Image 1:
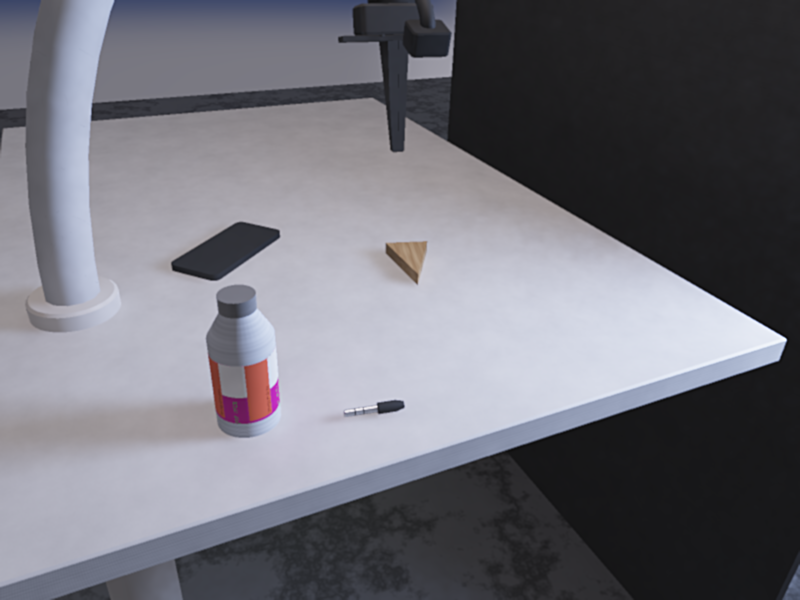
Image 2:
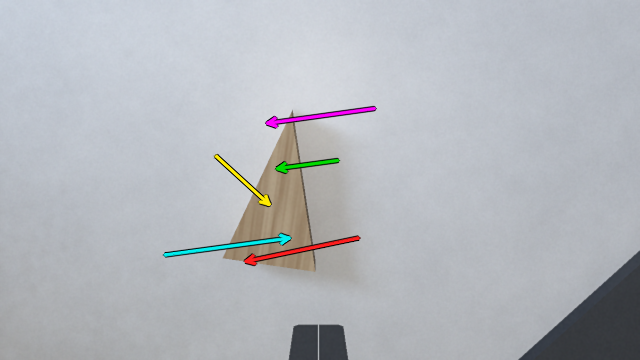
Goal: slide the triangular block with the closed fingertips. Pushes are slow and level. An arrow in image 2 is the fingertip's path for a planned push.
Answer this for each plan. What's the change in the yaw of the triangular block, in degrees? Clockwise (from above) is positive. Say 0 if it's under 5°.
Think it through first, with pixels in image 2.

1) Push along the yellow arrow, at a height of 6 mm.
Center of mass: (277, 212)
Path: (216, 156) to (269, 204)
The line of the push goes through the center of mass.
That leaves almost no lever to turn it.
Answer: 0
